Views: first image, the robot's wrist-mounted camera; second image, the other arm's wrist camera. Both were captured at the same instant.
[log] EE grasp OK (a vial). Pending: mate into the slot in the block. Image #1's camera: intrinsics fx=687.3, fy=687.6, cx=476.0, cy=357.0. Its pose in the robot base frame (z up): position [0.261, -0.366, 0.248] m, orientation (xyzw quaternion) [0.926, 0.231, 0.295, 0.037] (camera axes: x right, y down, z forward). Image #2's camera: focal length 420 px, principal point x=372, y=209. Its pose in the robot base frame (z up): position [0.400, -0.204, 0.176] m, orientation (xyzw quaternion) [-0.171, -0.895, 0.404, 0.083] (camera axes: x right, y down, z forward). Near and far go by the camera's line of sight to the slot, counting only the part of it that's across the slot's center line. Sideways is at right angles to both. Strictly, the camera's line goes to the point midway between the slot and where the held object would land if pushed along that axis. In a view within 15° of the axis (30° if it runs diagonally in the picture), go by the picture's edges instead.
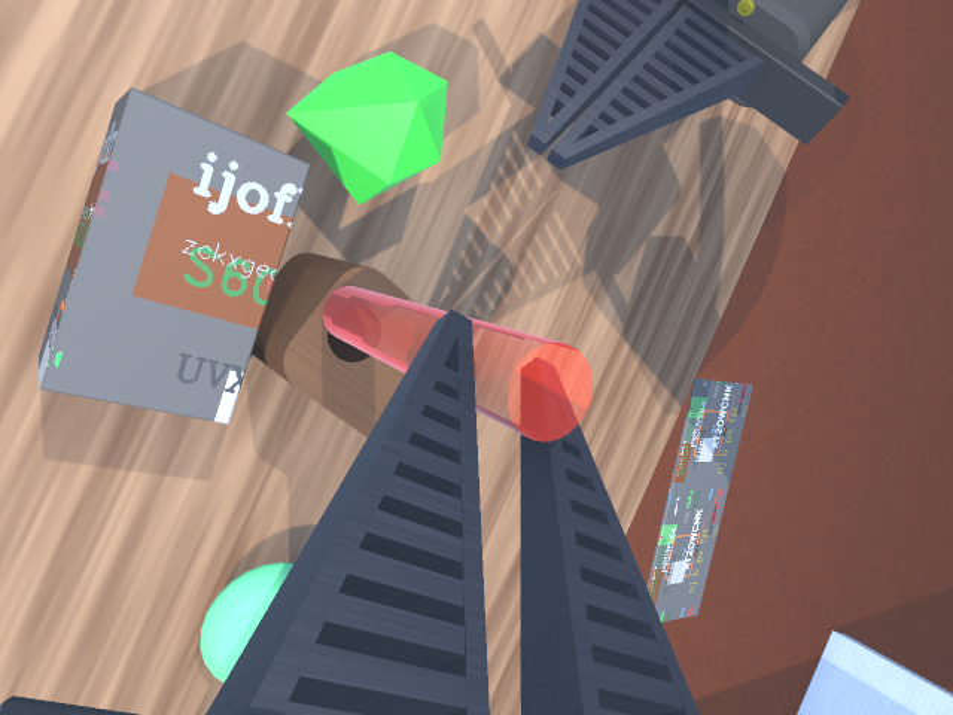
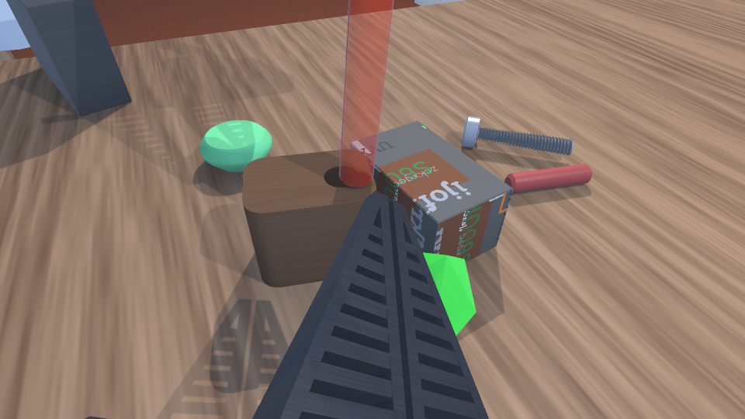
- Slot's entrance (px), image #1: x=354, y=334
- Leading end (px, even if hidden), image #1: x=348, y=312
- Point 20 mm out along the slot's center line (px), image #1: x=382, y=347
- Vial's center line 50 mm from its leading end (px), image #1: x=410, y=337
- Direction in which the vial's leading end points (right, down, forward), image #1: [-0.46, -0.17, 0.87]
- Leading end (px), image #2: x=356, y=178
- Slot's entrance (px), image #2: x=341, y=176
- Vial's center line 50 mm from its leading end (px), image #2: x=364, y=78
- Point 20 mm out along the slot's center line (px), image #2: x=340, y=141
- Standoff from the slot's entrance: 0.8 mm
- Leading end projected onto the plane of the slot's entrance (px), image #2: x=356, y=179
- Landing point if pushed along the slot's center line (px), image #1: x=347, y=312
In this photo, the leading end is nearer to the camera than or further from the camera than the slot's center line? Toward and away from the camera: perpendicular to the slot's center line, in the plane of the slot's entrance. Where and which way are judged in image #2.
Nearer
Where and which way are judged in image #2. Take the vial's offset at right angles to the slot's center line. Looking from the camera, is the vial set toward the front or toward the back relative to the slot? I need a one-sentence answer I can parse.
It is set toward the front.
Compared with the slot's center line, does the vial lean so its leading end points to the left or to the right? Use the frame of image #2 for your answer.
Left
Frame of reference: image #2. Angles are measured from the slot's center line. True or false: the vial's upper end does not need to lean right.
true
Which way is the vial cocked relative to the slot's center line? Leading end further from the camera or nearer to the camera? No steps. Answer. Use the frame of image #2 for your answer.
Nearer
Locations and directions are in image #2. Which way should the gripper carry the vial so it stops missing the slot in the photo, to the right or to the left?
It should carry it to the left.
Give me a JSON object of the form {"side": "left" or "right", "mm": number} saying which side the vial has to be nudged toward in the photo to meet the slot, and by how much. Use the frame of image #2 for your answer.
{"side": "left", "mm": 6.8}
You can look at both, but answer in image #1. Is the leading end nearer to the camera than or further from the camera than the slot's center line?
Nearer
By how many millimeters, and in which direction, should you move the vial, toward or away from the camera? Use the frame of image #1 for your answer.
5.2 mm away from the camera
